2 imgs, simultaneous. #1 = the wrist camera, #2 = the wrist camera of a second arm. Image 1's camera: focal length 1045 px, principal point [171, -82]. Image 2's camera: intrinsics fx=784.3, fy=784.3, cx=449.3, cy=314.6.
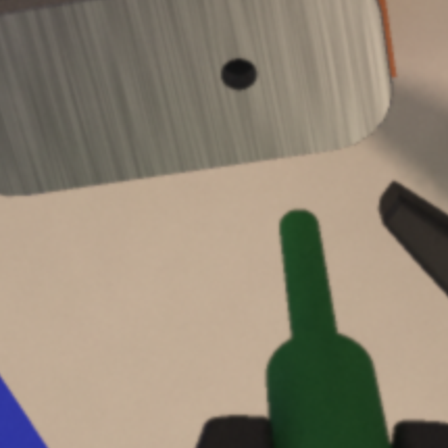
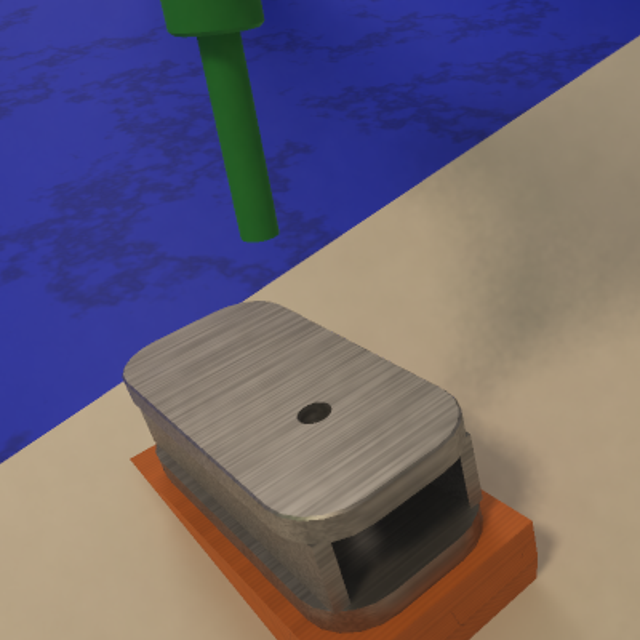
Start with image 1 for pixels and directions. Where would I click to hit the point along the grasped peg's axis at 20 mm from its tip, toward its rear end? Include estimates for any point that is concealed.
[313, 327]

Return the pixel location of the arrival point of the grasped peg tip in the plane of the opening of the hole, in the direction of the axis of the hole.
[282, 82]

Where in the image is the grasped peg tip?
[299, 226]

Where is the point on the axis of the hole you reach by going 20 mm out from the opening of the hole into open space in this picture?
[242, 145]

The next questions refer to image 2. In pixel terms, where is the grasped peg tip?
[260, 235]

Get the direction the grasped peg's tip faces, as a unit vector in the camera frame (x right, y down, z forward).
[0.08, 0.89, 0.45]

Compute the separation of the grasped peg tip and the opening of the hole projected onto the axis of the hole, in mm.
36.1 mm

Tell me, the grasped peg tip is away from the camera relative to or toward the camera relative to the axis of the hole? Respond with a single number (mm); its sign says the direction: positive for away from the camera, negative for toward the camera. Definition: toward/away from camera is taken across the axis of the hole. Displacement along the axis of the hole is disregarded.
-7.3

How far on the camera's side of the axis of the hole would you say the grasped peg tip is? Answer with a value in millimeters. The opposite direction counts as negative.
7.3

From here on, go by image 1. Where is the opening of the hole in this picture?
[239, 74]

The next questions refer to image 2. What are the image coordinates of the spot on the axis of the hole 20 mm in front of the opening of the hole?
[283, 312]

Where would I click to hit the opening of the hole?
[314, 412]

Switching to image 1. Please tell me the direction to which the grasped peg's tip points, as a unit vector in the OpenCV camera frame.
[0.03, -0.30, 0.95]

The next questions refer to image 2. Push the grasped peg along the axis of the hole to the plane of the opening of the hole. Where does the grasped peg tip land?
[322, 436]

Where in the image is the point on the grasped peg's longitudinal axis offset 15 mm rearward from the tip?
[238, 128]

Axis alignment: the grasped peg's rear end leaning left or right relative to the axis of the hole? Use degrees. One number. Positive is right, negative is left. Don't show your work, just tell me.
5

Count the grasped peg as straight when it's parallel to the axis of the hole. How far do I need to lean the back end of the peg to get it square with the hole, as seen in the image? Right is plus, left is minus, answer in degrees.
-5°

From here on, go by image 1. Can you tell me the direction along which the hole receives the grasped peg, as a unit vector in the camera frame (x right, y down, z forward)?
[0.04, -0.39, 0.92]

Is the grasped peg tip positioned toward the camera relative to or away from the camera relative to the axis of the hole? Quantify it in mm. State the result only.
away, 2.1 mm

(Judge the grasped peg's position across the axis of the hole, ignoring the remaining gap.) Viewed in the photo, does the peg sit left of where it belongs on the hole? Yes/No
No

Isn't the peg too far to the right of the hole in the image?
Yes
